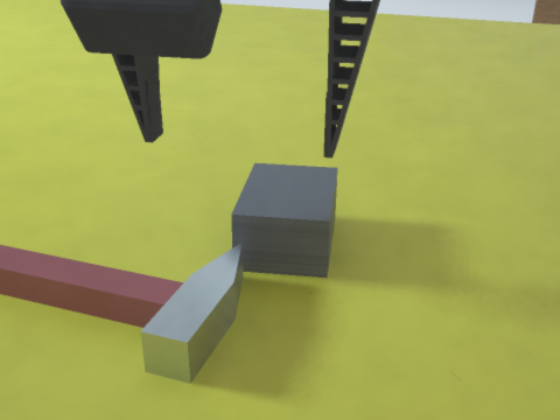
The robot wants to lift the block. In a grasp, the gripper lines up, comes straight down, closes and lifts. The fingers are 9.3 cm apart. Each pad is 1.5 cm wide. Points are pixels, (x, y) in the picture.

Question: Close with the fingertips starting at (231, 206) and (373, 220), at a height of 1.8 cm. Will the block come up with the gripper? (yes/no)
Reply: yes
